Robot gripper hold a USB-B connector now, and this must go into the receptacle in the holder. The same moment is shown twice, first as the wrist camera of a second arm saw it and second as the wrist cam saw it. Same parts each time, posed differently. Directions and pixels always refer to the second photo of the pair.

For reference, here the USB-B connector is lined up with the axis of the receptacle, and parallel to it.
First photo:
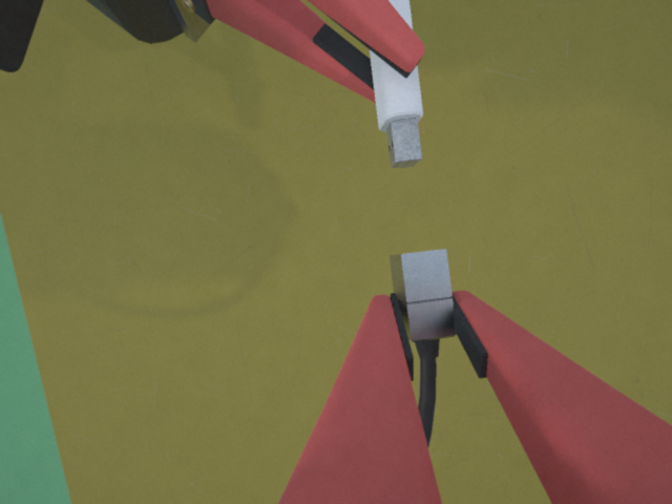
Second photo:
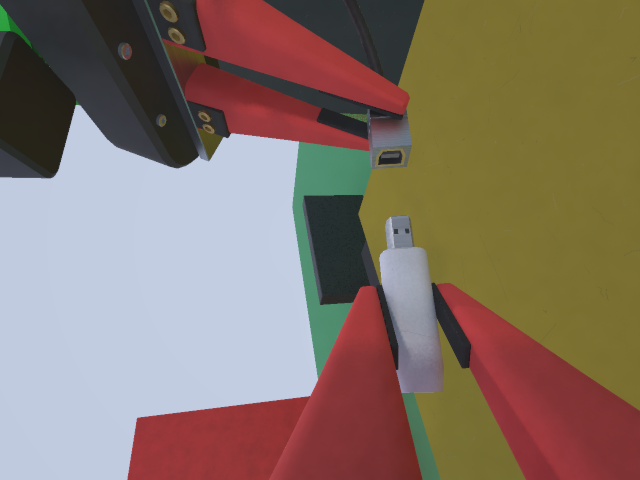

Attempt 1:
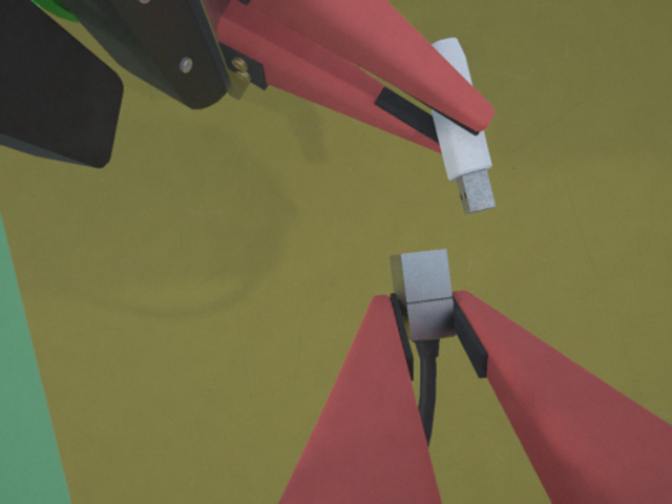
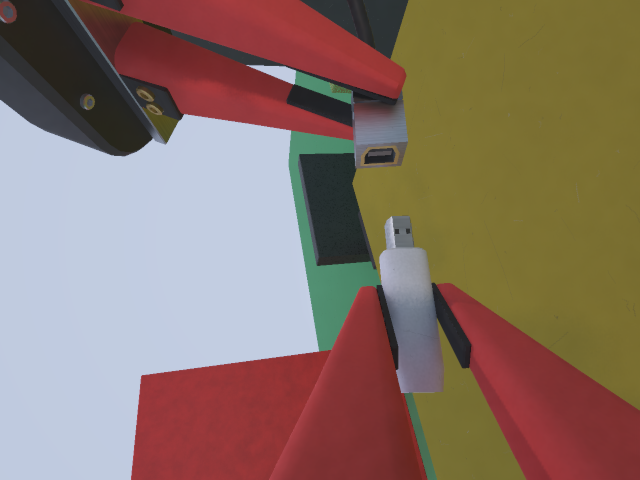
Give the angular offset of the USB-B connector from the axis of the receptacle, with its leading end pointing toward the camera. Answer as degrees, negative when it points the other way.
-7

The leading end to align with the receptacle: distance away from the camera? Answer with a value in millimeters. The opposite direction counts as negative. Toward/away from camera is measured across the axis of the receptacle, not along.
-24.9

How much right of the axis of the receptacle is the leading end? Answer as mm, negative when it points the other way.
3.6

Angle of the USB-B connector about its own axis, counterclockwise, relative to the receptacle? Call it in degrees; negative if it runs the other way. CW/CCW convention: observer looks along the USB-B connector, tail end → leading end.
-5
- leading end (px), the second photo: [398, 220]
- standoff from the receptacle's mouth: 10.6 mm
